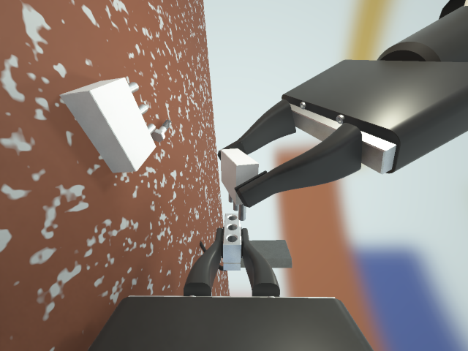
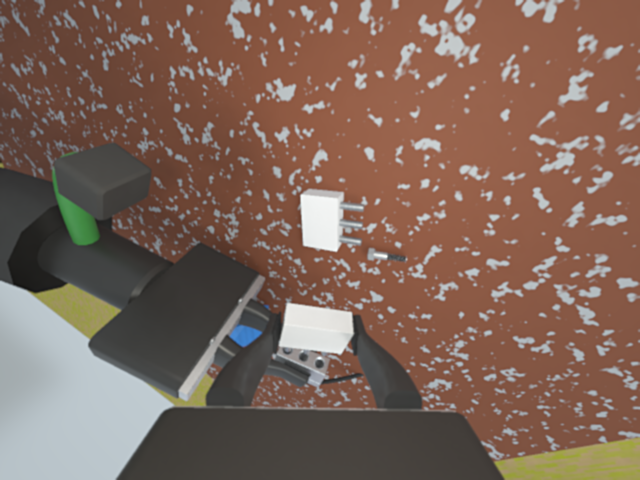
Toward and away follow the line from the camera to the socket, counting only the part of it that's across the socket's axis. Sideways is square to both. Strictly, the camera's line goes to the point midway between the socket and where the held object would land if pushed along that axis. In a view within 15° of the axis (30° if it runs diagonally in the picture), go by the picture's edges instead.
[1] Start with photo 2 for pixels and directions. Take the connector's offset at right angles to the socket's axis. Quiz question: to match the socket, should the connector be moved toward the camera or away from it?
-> Away from it
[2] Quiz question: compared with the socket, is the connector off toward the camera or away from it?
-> Toward it
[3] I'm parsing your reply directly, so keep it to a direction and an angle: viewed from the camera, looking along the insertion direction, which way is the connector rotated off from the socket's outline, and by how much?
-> counterclockwise 17°
